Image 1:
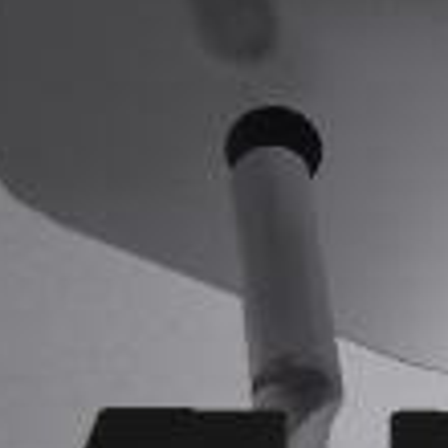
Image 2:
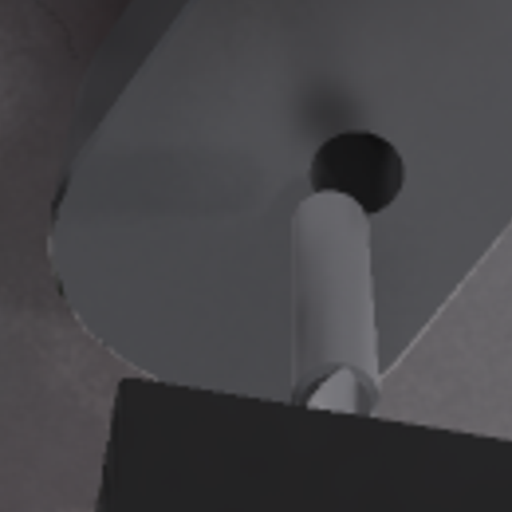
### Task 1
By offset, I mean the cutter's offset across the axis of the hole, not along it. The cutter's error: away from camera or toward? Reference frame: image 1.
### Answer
Toward the camera.

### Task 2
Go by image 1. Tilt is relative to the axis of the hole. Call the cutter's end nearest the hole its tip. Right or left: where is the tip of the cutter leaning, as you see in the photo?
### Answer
left

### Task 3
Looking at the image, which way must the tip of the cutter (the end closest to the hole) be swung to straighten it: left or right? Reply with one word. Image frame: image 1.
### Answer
right
